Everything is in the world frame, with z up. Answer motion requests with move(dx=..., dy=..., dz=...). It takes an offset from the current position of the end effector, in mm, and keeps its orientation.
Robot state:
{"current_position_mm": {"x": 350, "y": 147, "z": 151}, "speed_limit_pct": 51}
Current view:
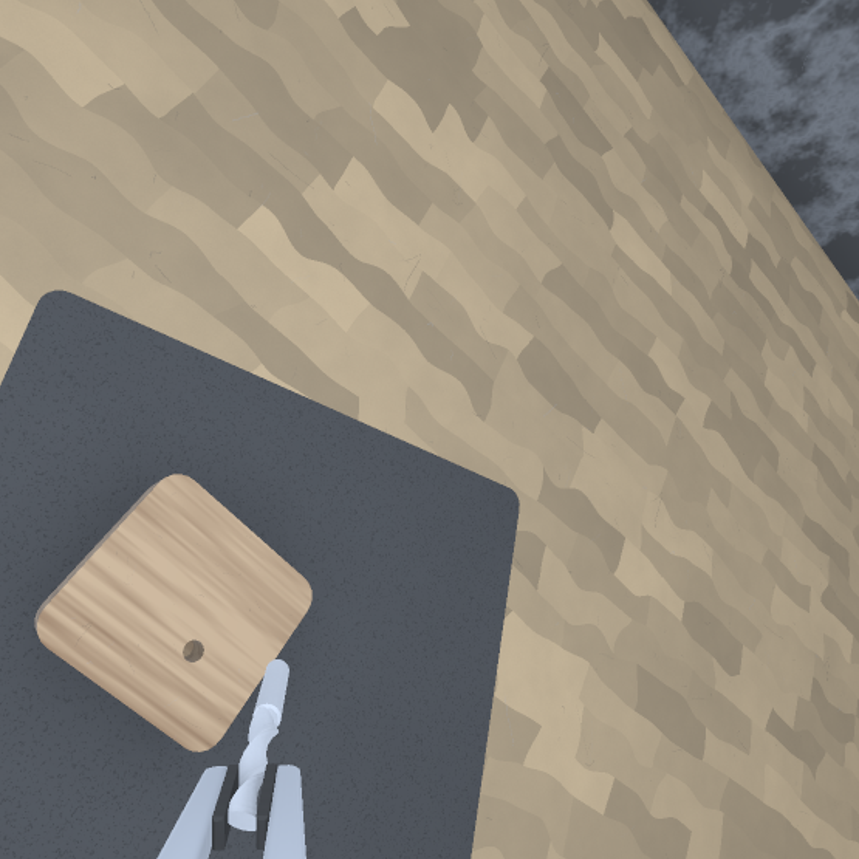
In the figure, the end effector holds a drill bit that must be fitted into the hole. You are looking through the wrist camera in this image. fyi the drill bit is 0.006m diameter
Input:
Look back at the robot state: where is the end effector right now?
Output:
{"x": 350, "y": 147, "z": 151}
